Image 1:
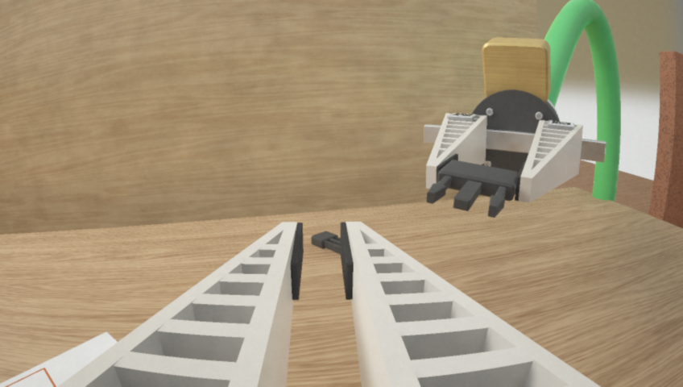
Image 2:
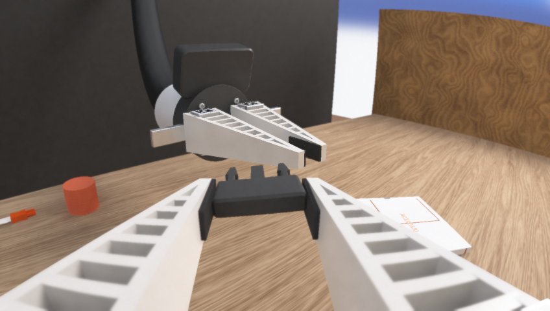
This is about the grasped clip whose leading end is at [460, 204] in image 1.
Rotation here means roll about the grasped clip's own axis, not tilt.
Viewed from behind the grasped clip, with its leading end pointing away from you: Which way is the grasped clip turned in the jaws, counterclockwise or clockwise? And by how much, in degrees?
4.5° counterclockwise
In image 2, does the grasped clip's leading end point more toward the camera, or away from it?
Away
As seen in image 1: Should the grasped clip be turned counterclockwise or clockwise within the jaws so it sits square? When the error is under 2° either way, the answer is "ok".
Counterclockwise
